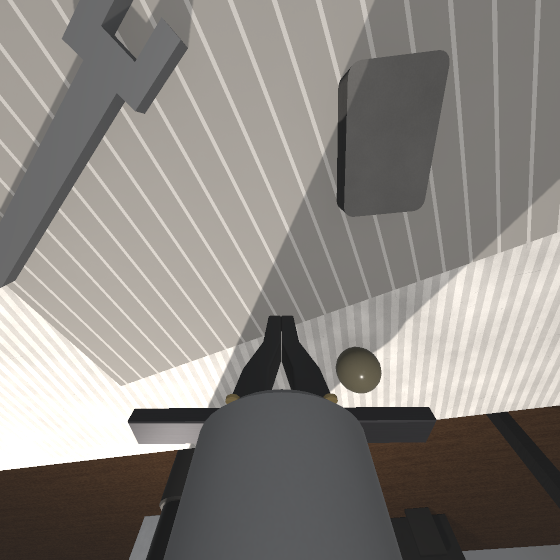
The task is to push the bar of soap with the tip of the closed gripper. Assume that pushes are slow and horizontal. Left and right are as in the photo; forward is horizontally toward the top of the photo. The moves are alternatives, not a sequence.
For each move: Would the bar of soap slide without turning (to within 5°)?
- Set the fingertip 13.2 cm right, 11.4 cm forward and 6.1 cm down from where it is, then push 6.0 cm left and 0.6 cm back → No.
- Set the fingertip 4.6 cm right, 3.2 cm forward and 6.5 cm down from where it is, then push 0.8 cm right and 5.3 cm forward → No.
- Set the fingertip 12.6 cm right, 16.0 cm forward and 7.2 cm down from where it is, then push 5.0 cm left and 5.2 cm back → No.
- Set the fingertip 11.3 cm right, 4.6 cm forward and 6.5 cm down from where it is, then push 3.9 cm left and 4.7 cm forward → Yes.
